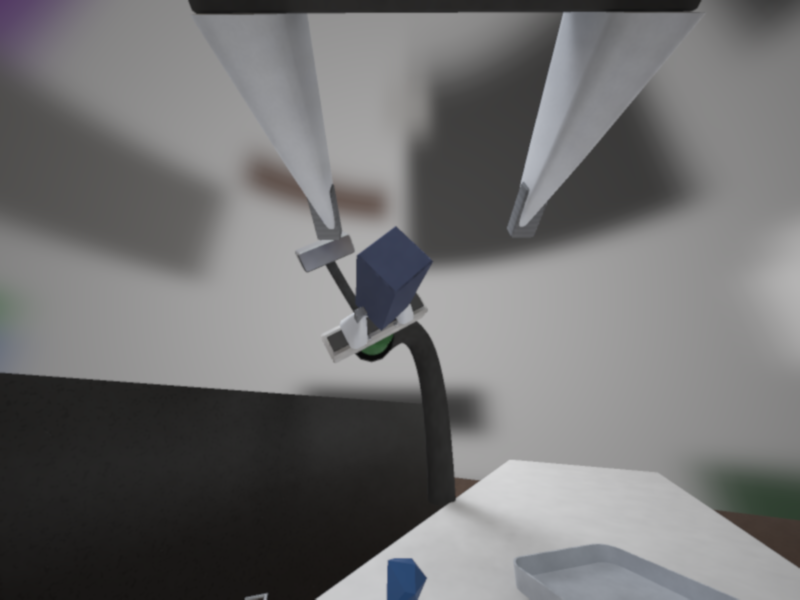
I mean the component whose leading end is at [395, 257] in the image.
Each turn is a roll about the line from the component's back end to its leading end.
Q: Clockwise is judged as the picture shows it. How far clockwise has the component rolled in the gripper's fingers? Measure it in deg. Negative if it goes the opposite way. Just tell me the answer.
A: -15
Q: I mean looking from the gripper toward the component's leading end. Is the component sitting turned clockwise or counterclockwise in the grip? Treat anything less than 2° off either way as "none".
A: clockwise
